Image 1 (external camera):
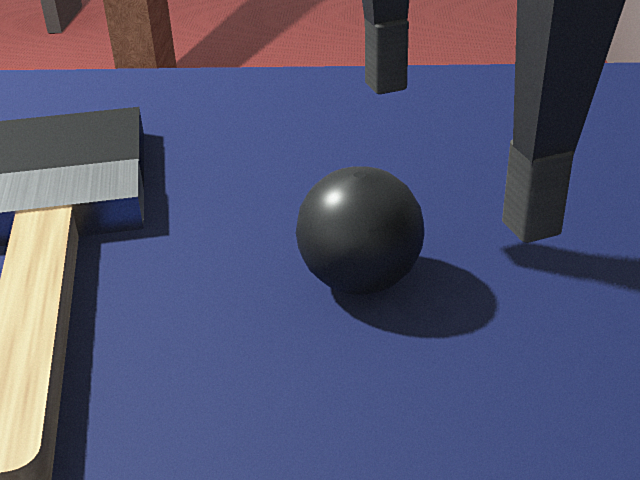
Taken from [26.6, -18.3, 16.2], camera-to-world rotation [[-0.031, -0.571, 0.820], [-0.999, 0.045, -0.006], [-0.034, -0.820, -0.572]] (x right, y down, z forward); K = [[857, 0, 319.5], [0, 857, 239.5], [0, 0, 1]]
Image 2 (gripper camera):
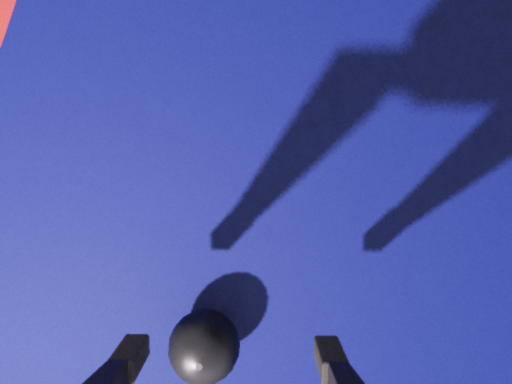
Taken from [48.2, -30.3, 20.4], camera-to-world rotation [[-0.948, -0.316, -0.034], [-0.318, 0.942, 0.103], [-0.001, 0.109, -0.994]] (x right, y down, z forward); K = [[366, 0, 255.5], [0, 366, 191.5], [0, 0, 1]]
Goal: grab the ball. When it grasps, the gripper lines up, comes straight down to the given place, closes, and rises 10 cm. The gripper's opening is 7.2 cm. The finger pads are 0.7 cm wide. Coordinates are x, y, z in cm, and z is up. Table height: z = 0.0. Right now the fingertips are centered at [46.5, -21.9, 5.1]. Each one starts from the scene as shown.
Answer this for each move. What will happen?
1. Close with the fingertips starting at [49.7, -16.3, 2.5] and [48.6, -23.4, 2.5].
It slips out as the fingers close.
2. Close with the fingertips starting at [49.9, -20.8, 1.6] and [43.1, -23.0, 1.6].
A finger catches its edge, and pushes it aside.
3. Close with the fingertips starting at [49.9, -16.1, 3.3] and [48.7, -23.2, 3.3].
The fingers miss it, and close on air.
